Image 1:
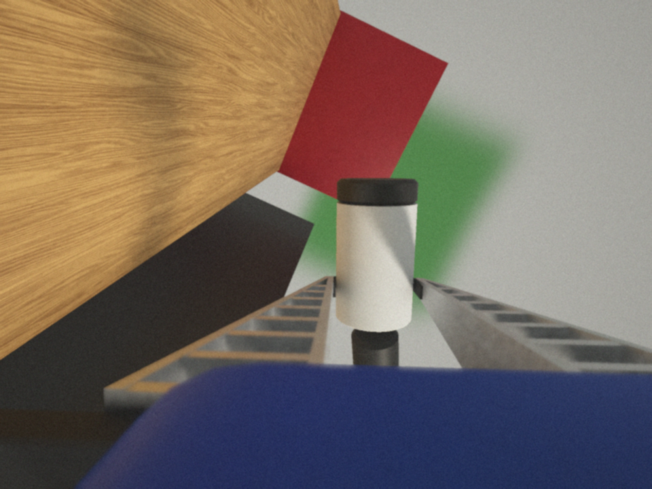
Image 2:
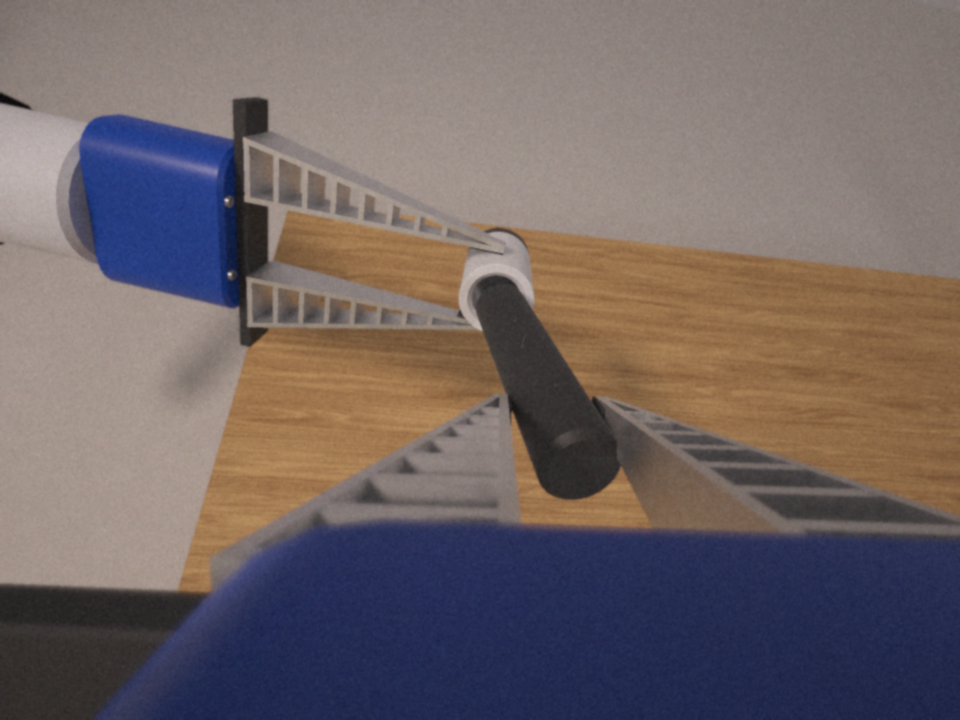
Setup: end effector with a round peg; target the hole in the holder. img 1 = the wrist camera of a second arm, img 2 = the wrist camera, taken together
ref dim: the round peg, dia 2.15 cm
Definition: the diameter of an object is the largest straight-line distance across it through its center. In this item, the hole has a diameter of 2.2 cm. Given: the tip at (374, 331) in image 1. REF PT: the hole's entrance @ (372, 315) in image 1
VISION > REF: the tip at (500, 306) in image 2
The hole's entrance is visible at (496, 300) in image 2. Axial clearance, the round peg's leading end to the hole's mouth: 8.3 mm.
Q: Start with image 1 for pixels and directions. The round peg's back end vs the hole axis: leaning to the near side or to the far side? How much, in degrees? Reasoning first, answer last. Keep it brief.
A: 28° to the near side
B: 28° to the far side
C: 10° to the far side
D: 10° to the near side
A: Tip at (374, 331)
10 mm back along its center line: (375, 349)
If it were straight, that would be at (373, 351)
The difference has a component of 1.9 px to the far side
At about 1.06 px/mm, that's 1.9 / 1.06 = 1.8 mm
Its back end leans asin(1.8 / 10) = 10° that way, so its tip points to the near side
Answer: C

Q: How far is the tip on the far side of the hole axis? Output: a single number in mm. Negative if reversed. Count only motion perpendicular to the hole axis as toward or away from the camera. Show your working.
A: Image 1: tip at (374, 331), hole at (372, 315)
Image 2: tip at (500, 306), hole at (496, 300)
Let g be the gap along the axis, d the offset away from image 1's camera, and s the offset to the right in image 1
s ≈ 0.9 mm
In image 1 it looks 7.0 mm out along the axis: 0.92 g - 0.39 d = 7.0
In image 2 it looks 1.8 mm across the axis (right is positive): 1.0 d + 0.06 s = 1.8
Solving: g = 8.3 mm, d = 1.7 mm
Answer: 1.7

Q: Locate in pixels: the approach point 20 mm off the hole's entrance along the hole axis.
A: (371, 356)

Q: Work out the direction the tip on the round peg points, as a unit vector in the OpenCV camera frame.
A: [-0.08, -0.93, -0.36]

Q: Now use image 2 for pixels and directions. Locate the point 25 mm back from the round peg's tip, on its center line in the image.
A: (511, 329)

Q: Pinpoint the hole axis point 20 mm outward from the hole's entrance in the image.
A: (495, 319)

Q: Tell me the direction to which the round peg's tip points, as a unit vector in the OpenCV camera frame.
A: [-0.14, -0.43, 0.89]

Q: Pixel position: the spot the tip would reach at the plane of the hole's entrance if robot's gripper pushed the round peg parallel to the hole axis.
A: (500, 298)

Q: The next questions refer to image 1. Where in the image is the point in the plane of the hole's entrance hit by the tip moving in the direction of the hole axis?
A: (375, 314)
